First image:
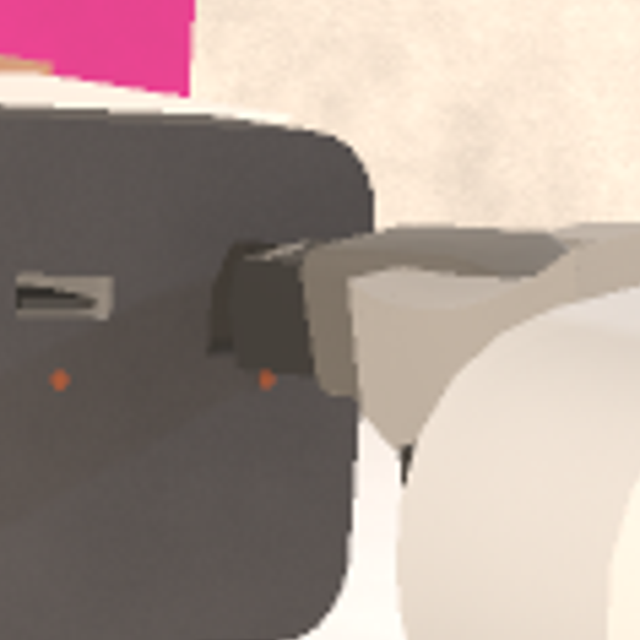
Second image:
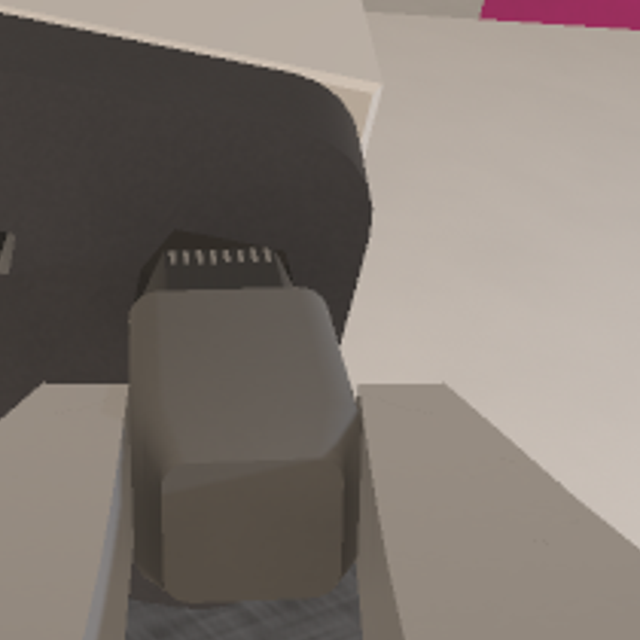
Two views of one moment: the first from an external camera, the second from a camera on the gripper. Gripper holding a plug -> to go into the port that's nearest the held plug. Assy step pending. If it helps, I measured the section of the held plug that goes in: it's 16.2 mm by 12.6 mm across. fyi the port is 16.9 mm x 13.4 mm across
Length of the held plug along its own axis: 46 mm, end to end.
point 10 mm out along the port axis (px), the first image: [320, 310]
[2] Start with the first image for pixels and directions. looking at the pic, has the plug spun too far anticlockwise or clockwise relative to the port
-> anticlockwise
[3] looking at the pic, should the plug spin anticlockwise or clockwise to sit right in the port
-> clockwise
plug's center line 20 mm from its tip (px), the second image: [231, 388]
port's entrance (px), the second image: [216, 296]
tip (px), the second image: [219, 304]
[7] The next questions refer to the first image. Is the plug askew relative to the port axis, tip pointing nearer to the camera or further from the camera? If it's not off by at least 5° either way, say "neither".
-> neither
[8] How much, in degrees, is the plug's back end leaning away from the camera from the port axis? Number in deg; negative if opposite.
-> +2.4
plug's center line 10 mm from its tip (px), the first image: [336, 306]
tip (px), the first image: [282, 301]
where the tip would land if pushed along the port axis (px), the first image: [272, 299]
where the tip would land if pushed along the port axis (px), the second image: [219, 296]
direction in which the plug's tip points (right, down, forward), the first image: [-0.73, -0.11, 0.67]
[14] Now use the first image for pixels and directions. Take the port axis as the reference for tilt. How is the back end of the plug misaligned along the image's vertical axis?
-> Tilted up
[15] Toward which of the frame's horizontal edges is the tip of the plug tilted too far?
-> Toward the bottom edge
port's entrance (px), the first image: [270, 299]
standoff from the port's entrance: 1.9 mm
